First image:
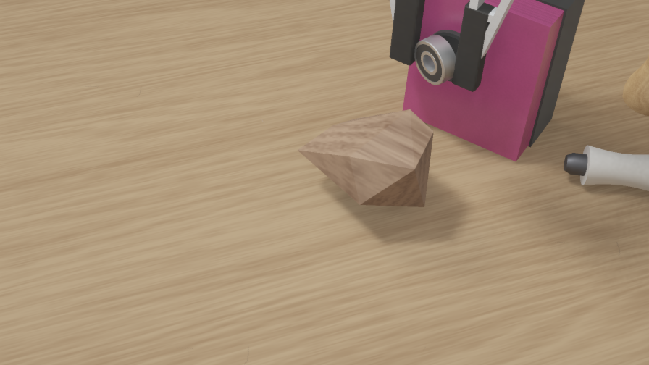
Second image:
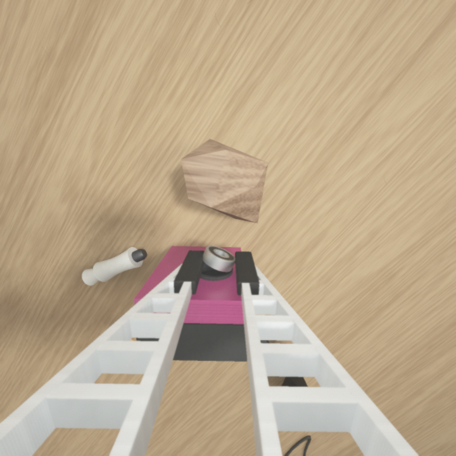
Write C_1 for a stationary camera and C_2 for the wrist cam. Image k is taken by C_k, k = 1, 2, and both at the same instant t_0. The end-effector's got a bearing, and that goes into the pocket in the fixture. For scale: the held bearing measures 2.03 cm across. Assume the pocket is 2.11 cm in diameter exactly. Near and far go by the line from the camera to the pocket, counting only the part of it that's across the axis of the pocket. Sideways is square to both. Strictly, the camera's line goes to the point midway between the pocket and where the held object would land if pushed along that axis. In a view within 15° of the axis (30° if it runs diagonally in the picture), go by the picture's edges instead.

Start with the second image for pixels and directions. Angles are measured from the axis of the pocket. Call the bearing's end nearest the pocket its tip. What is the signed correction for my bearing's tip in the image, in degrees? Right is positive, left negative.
22°
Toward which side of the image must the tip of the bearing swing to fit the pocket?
Right
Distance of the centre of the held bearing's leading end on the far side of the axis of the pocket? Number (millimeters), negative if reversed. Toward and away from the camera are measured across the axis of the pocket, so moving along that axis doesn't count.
-2.3
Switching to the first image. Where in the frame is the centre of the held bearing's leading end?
[441, 57]
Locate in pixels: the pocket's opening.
[449, 57]
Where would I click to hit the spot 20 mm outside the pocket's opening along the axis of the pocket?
[428, 80]
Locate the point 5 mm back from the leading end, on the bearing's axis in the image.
[432, 61]
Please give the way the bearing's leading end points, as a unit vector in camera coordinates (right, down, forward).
[0.82, -0.42, 0.40]
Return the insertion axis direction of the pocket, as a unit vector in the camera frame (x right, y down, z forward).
[0.54, -0.56, 0.63]
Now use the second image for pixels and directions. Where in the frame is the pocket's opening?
[214, 267]
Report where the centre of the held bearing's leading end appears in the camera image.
[217, 262]
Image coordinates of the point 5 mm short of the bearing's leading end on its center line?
[220, 256]
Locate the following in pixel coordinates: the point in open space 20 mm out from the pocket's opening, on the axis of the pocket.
[214, 238]
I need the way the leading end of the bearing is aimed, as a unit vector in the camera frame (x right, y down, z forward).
[-0.40, 0.89, 0.21]
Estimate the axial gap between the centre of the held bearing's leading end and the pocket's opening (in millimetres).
4.6
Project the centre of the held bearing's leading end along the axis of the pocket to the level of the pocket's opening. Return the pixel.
[216, 269]
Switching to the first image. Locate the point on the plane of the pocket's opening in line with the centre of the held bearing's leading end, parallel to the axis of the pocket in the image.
[446, 51]
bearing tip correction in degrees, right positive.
-18
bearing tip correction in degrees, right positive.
-18
